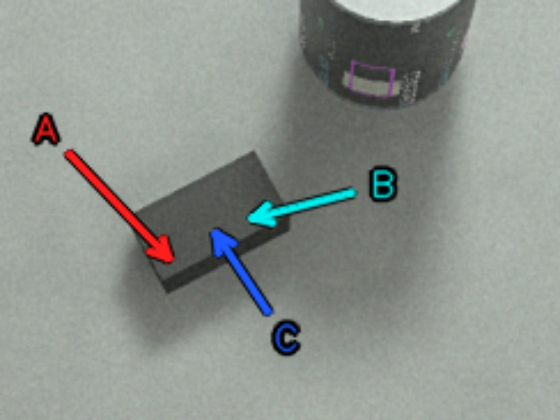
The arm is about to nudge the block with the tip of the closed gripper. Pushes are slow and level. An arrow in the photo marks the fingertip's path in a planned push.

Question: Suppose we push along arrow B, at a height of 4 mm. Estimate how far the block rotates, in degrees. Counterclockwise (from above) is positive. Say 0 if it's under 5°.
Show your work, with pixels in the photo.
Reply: The push goes from (352, 192) to (252, 218).
In the photo, it goes mostly left.
The center of mass is at (210, 223). Projected to the push's height, it's at (211, 228).
The push's line passes through the center of mass.
Pushing left, through the center of mass, slides it with almost no turn.
Answer: 0
